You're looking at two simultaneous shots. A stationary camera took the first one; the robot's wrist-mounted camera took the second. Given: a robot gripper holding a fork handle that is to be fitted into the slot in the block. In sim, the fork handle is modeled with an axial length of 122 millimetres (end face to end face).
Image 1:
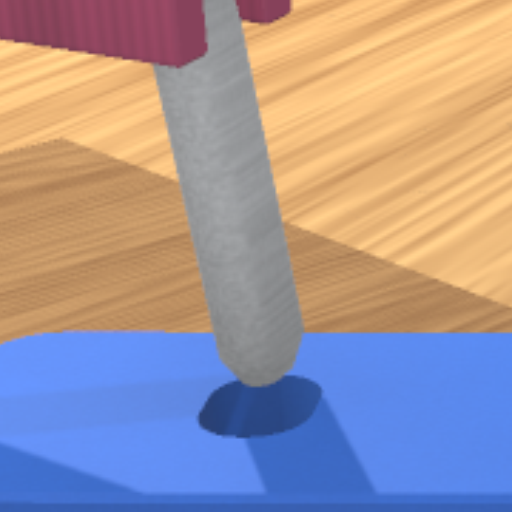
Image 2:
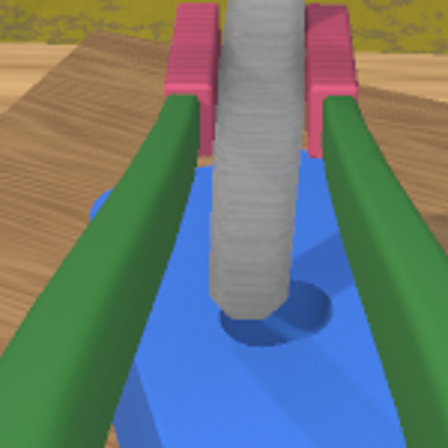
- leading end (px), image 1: (268, 372)
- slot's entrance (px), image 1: (260, 405)
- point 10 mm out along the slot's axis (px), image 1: (251, 327)
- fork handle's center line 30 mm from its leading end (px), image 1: (217, 138)
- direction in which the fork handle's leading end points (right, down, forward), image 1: [0.08, 0.88, 0.47]
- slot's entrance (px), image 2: (276, 312)
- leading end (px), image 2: (247, 308)
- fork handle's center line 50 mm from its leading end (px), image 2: (263, 42)
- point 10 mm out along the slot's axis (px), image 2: (275, 263)
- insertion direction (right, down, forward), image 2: [0.03, 0.87, 0.49]
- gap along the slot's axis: 2.1 mm
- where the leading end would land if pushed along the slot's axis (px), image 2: (247, 318)
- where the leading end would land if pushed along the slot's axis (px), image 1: (270, 388)
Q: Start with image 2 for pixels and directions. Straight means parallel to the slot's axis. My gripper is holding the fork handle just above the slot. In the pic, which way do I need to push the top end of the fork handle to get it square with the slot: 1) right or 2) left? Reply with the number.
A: 2
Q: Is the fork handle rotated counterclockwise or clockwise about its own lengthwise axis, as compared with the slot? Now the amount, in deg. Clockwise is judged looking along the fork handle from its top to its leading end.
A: clockwise, 19°
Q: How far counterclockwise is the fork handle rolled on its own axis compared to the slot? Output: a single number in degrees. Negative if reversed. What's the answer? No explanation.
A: -19
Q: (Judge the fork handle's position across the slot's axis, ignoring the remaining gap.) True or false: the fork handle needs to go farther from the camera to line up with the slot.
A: True
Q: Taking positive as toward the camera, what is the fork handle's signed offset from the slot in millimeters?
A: +1.4 mm
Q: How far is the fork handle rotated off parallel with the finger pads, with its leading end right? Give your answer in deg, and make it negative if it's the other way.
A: -3
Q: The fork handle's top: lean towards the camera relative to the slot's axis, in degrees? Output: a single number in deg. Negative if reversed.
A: 3
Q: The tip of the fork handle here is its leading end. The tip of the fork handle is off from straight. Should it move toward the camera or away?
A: toward
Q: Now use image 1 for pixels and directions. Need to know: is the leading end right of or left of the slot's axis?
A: right
